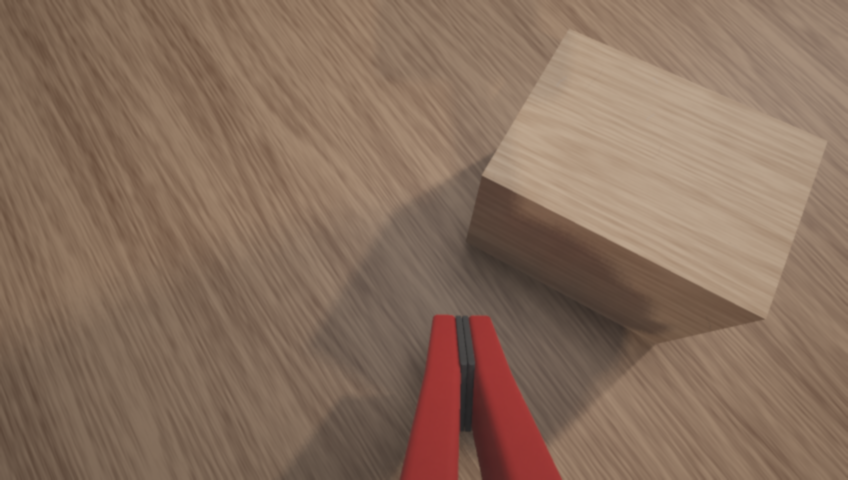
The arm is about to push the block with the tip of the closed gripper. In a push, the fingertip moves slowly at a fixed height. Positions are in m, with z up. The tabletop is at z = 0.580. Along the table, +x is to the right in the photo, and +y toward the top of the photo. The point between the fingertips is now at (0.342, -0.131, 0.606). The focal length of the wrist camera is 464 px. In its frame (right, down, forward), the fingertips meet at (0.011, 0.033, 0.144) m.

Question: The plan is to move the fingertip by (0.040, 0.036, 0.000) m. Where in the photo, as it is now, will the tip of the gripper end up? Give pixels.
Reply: (578, 237)

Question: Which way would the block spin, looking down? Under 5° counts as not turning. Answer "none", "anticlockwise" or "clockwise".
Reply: none
